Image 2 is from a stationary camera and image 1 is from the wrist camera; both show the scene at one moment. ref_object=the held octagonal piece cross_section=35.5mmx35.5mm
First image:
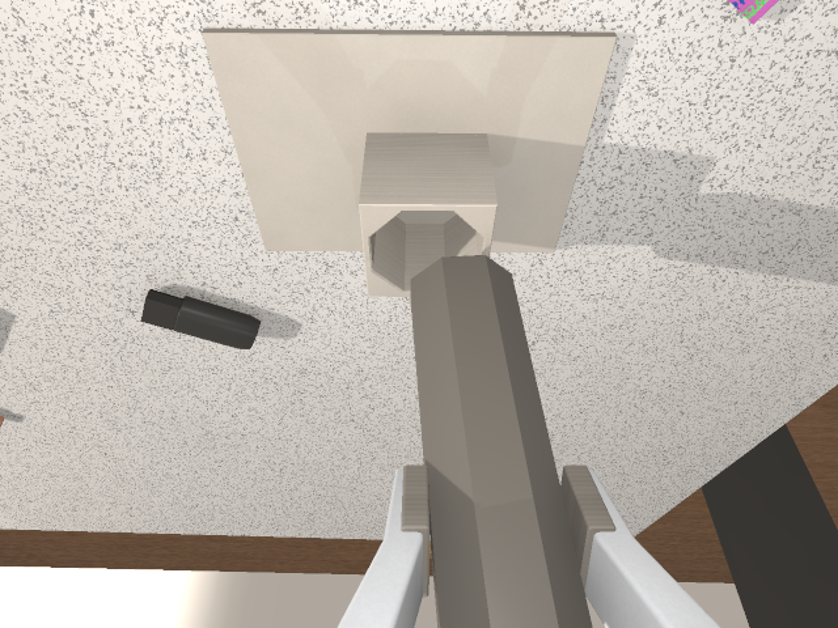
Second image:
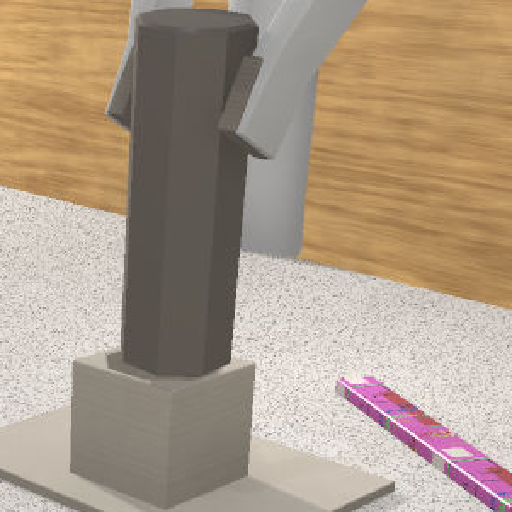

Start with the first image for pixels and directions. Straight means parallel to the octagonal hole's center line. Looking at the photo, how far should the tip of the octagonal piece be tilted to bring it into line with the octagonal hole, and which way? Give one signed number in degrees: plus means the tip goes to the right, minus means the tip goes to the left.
4°
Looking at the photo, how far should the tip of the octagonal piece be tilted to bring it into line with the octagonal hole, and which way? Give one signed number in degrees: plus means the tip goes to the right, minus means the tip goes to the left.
4°
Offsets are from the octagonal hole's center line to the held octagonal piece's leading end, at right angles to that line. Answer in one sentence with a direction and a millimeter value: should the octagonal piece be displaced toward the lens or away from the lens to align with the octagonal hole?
It should be displaced 10.0 mm toward the lens.
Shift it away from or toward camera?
Toward
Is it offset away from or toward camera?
Away
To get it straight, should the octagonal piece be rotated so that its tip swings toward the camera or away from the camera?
Away from the camera
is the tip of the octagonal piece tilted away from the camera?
no
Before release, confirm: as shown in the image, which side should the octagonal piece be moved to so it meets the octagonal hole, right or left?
Left
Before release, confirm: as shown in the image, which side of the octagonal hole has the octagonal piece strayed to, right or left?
Right
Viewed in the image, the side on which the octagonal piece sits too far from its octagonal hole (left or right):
Right
